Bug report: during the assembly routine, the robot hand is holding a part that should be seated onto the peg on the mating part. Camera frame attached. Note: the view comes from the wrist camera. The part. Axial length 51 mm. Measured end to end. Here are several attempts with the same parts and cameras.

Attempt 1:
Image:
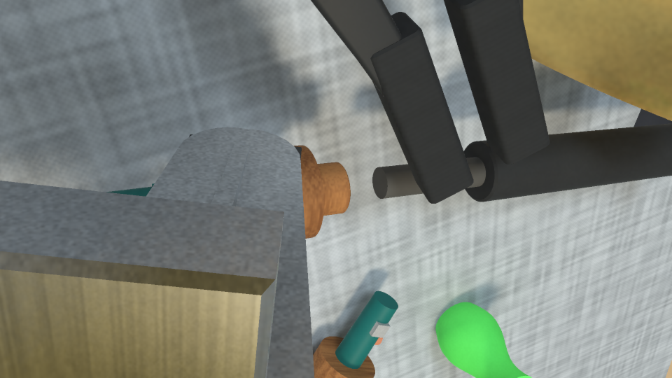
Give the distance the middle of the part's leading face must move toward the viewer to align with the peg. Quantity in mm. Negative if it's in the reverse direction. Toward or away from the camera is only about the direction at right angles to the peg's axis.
0
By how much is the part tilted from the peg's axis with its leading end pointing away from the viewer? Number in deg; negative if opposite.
0
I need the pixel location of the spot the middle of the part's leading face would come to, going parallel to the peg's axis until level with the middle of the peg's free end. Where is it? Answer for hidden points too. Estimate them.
(379, 183)
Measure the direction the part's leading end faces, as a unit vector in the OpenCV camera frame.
[0.91, -0.11, 0.40]

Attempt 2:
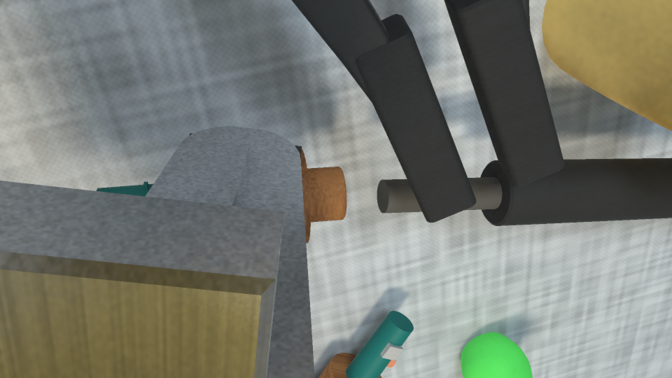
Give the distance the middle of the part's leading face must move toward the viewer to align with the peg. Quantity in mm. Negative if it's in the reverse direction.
1
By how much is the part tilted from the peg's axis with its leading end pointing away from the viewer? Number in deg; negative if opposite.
-6
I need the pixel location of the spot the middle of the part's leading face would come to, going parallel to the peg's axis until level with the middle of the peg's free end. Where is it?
(380, 192)
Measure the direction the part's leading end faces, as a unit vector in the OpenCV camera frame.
[0.98, -0.06, 0.18]

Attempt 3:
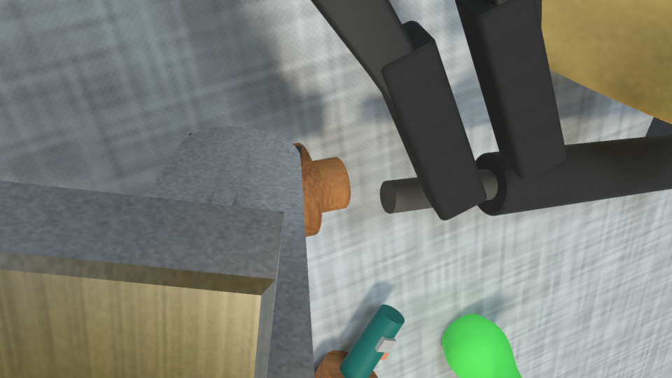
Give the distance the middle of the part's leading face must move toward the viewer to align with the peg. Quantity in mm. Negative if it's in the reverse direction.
4
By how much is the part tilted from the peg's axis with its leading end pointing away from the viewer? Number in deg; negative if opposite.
-5
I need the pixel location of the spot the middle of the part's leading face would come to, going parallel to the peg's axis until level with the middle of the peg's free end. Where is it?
(376, 178)
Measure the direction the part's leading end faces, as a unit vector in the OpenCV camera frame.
[0.93, -0.18, 0.32]

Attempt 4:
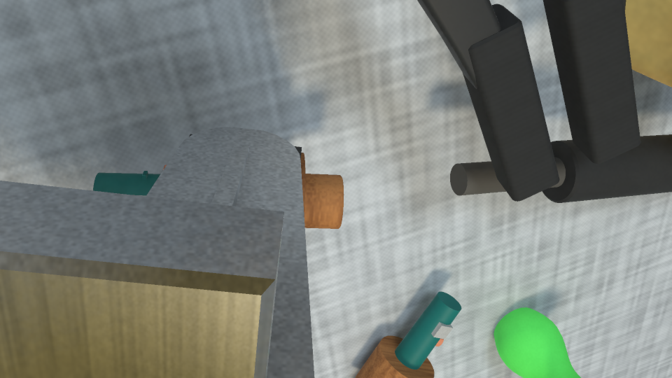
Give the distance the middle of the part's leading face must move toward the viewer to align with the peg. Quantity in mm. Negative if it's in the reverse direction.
2
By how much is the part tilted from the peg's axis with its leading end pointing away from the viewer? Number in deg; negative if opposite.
-14
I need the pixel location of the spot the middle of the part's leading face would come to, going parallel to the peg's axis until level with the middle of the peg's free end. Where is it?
(455, 192)
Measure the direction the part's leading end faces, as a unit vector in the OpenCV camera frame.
[0.99, 0.04, 0.12]

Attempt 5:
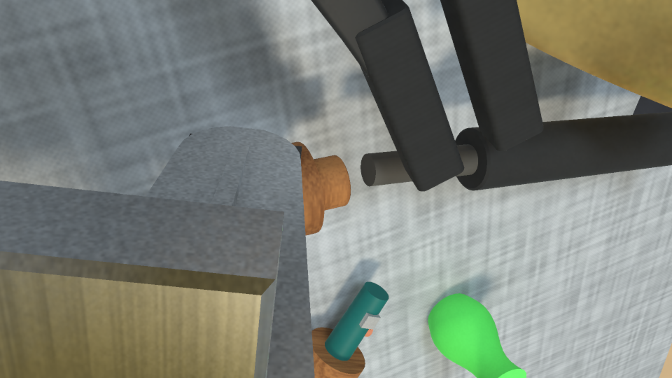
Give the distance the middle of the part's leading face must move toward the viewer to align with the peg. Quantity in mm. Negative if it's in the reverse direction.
3
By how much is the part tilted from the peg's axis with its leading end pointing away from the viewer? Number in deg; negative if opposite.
-2
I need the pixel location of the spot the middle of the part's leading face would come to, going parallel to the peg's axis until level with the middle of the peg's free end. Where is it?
(363, 177)
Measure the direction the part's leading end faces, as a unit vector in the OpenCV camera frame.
[0.91, -0.20, 0.37]
